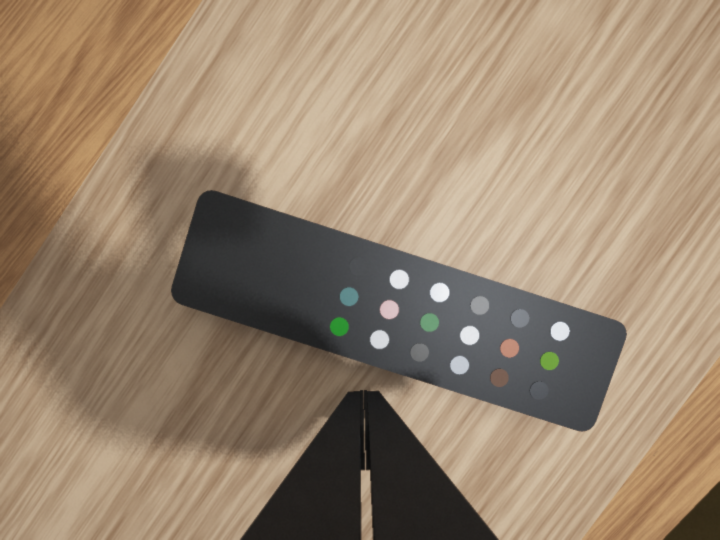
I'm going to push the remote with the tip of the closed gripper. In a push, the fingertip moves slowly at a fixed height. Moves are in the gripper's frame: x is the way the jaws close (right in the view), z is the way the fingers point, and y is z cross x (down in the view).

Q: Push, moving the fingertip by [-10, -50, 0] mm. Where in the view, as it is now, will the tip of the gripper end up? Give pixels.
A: [337, 290]

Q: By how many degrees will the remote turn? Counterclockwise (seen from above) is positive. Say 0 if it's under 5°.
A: -20
